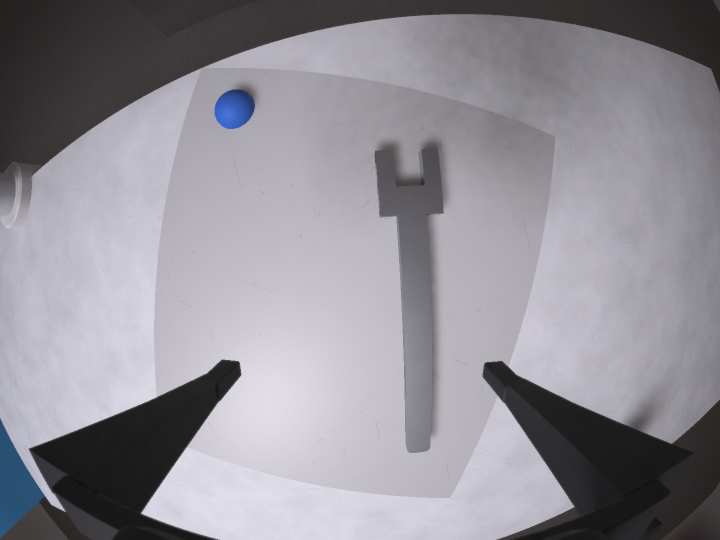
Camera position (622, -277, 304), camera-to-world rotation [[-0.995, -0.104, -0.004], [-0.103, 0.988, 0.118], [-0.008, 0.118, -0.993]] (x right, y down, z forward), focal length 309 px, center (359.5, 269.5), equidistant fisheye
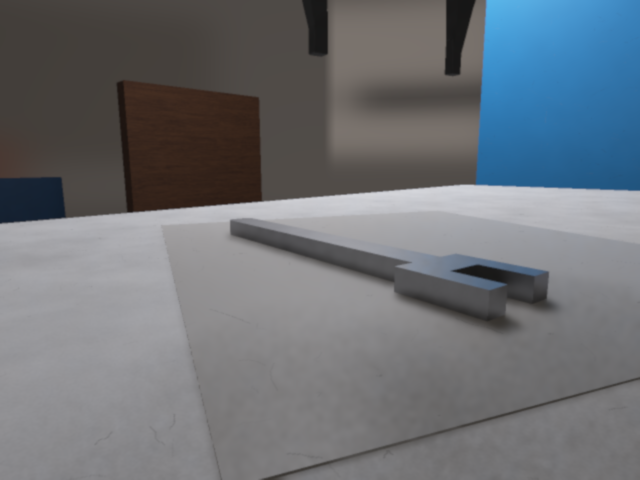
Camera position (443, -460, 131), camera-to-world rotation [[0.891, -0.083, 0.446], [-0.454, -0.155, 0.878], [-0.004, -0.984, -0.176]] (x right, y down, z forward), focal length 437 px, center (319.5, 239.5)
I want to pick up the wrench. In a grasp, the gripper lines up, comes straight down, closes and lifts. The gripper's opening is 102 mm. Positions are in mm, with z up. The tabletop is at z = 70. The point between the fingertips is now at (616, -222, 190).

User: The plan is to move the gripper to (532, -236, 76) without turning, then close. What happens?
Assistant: A finger hits the wrench on the way in.
